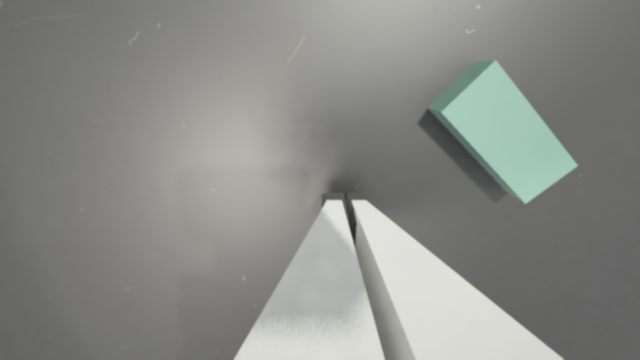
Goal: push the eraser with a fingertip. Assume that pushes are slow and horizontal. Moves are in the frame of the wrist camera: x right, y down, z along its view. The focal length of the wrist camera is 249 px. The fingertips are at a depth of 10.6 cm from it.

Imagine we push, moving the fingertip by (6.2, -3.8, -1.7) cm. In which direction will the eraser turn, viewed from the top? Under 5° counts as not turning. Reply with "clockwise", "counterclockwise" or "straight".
clockwise
